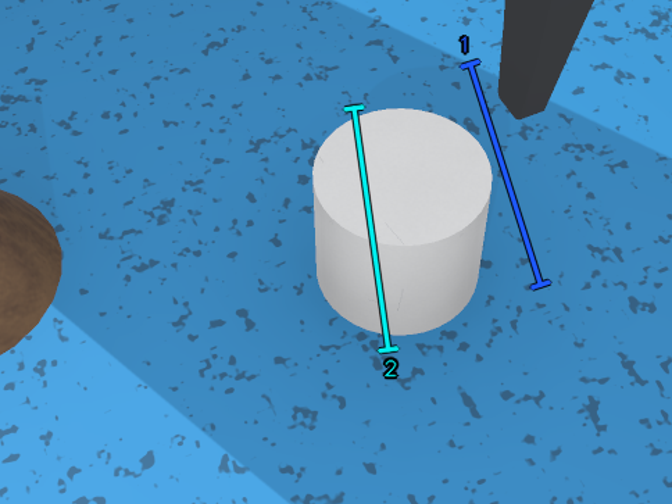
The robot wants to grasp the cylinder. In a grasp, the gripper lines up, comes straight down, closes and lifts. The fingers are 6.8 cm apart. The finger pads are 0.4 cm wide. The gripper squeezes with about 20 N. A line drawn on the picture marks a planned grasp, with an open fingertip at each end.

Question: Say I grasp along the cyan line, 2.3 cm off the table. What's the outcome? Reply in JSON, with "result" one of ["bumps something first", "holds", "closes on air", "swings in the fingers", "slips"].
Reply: {"result": "holds"}
